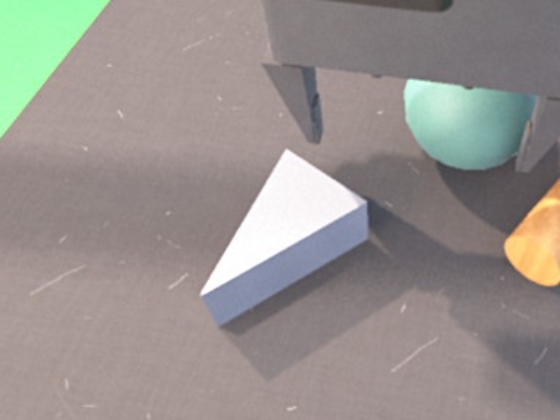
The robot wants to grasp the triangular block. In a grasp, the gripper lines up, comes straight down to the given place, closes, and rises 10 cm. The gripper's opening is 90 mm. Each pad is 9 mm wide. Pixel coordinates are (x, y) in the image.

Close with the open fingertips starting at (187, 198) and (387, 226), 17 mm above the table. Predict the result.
It's held firmly, and lifts cleanly.
